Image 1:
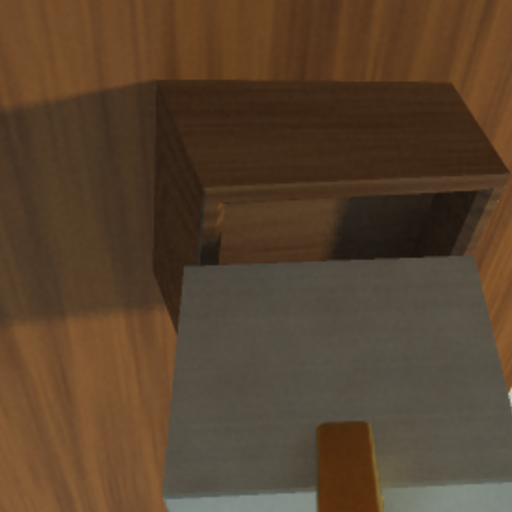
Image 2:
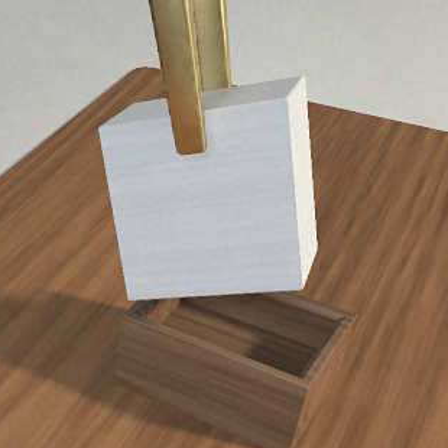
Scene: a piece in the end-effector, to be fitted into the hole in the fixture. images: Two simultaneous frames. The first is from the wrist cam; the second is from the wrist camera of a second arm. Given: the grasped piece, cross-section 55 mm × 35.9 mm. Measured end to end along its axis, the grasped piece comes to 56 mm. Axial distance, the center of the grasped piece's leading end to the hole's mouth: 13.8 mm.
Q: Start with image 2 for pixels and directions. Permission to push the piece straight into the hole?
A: Not yet. Tilt the piece's rear end 17 degrees right and 12 degrees towards the camera, pivoting on its leading end. Roll it 13 degrees clockwise, as seen from its rear end. Move the piece 7.8 mm right. Then guide it straight in.
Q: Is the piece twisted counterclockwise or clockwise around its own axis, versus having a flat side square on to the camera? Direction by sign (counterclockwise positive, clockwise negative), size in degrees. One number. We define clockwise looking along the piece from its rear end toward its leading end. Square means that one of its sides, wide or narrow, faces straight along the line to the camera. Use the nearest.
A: -14
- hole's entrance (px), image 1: (343,275)
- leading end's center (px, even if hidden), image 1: (332,334)
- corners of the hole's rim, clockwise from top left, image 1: (228,211), (482,196), (426,322), (212,350)
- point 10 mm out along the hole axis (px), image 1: (360,310)
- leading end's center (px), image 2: (223,275)
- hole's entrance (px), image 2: (240,314)
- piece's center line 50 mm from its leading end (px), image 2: (204,120)
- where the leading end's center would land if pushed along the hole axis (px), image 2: (217,310)
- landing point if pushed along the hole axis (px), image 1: (309,286)
